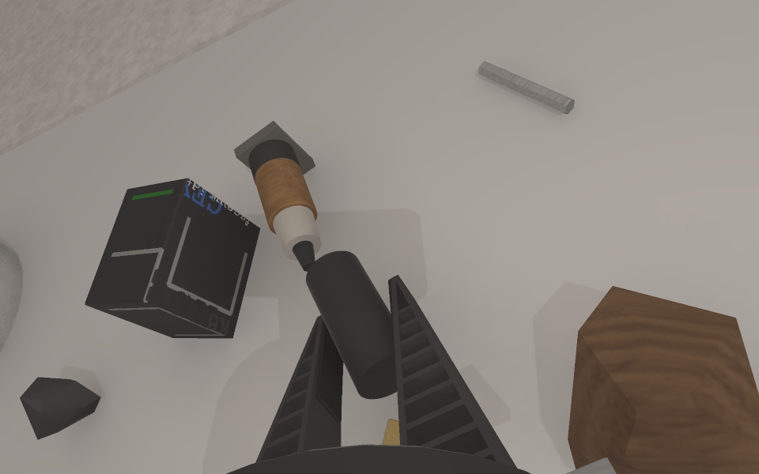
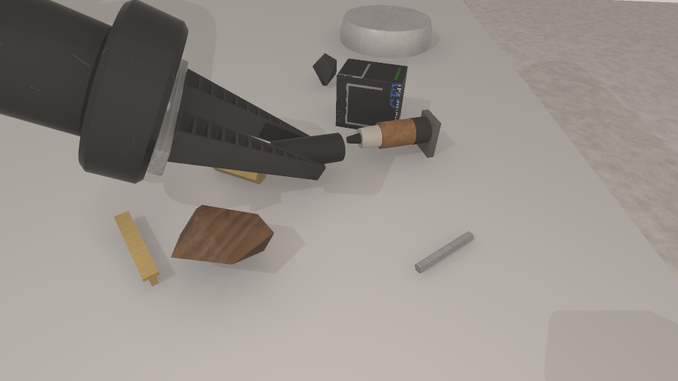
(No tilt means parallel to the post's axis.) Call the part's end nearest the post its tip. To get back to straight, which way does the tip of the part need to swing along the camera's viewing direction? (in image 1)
Toward the camera

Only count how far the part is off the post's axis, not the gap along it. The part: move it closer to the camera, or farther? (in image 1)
Farther

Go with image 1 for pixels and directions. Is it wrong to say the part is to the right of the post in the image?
No

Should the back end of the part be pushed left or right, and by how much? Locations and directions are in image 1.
Left, 5°

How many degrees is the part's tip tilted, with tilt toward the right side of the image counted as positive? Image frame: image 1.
-5°

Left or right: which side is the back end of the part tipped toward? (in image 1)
Right
